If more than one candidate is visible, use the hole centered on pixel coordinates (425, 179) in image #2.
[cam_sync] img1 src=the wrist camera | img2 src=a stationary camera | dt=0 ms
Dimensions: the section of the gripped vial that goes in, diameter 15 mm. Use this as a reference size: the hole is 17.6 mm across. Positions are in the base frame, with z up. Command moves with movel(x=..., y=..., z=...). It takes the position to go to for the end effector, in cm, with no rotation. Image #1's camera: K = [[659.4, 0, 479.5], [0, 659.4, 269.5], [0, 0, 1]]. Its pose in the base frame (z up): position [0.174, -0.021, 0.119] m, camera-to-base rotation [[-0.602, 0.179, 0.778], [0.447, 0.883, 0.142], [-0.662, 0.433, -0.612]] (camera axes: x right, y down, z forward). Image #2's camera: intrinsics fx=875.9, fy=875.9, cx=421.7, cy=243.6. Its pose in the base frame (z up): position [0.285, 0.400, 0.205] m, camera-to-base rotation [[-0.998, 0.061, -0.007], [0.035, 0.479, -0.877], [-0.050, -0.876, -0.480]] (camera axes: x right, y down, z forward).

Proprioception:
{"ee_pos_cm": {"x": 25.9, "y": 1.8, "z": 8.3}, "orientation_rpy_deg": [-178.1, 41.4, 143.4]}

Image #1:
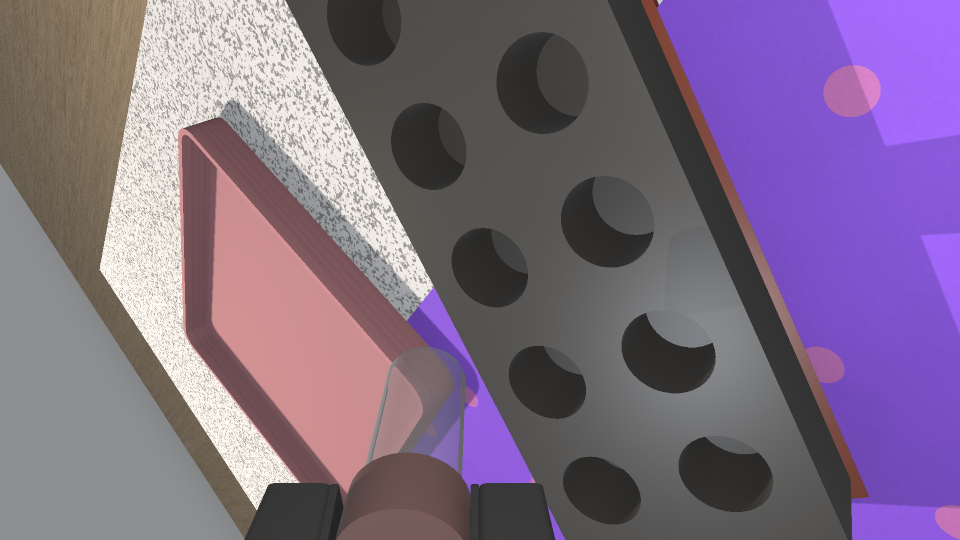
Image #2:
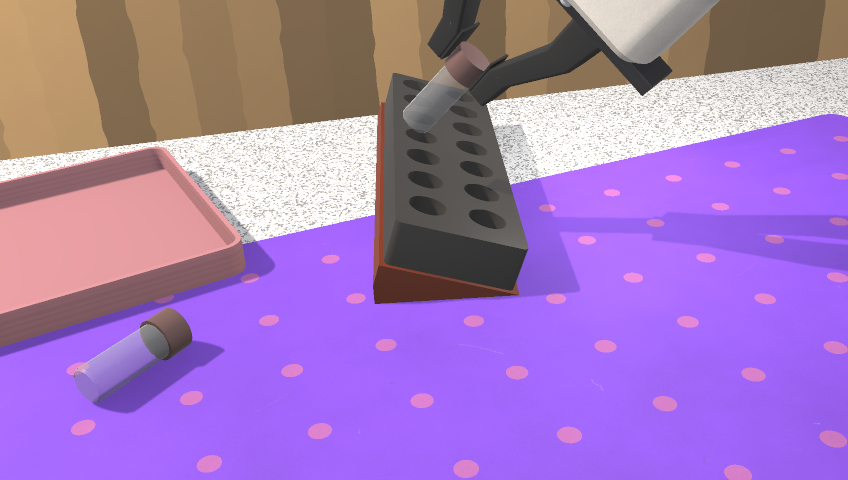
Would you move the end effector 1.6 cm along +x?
movel(x=27.5, y=1.8, z=8.3)
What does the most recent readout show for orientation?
[-178.1, 41.4, 143.4]
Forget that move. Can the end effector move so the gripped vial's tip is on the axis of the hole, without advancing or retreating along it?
movel(x=24.9, y=3.4, z=8.0)
